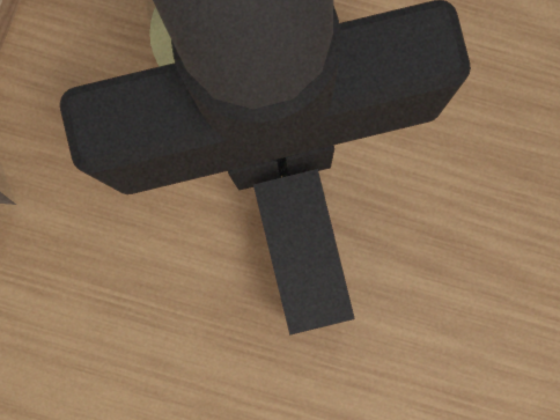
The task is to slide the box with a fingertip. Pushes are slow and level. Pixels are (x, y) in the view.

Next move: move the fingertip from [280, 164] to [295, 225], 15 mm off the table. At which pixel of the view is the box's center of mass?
[304, 256]

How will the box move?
It slides along with almost no turn.
